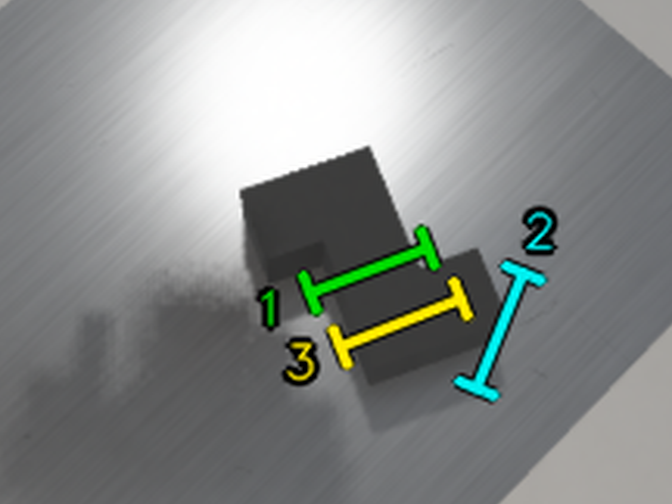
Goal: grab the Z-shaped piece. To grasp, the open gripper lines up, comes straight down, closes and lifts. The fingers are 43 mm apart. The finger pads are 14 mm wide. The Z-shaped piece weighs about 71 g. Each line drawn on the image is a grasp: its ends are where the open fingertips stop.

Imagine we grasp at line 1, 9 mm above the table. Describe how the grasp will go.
It's held firmly, and lifts cleanly.
